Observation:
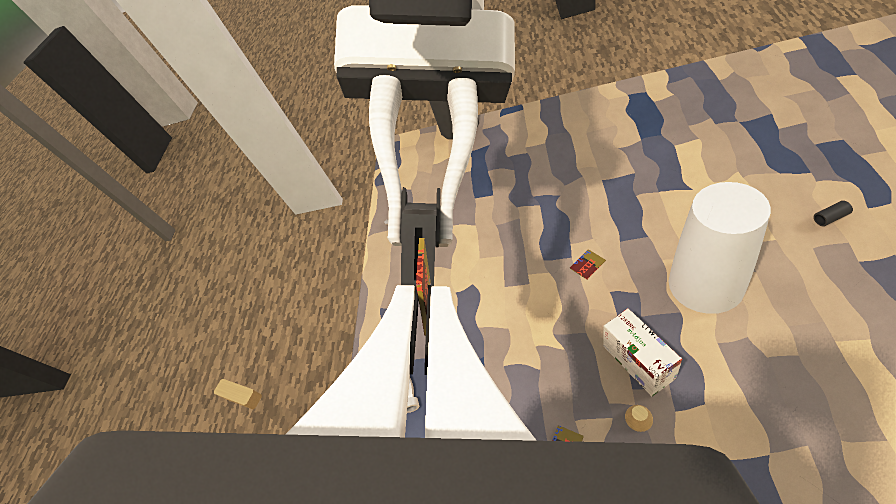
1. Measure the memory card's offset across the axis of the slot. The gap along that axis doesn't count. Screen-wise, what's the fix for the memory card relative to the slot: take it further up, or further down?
Take it further down on the screen.
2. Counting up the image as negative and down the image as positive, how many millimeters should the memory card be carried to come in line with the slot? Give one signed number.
+1.8 mm
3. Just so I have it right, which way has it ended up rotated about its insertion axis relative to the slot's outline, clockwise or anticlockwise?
Anticlockwise
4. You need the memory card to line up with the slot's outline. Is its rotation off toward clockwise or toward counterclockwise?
It's off toward counterclockwise.
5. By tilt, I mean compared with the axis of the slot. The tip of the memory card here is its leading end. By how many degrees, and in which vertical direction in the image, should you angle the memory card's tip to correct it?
18.5° down
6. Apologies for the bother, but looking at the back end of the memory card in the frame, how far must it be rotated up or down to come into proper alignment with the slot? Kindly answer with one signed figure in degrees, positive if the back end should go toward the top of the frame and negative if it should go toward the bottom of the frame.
+18.5°
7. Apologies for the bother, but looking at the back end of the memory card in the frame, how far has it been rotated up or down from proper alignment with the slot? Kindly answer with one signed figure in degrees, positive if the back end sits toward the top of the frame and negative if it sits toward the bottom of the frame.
-18.5°
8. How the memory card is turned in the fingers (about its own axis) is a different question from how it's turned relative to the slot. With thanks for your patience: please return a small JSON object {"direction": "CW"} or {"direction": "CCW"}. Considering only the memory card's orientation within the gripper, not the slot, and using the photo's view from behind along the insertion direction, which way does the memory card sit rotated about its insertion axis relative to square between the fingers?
{"direction": "CCW"}
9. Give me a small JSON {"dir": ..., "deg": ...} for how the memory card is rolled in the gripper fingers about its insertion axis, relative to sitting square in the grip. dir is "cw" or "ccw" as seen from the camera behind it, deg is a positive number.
{"dir": "ccw", "deg": 8.0}
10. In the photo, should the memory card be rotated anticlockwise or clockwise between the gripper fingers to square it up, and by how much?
It should be rotated 8.0° clockwise between the fingers.
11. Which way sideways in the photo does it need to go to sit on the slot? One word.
left
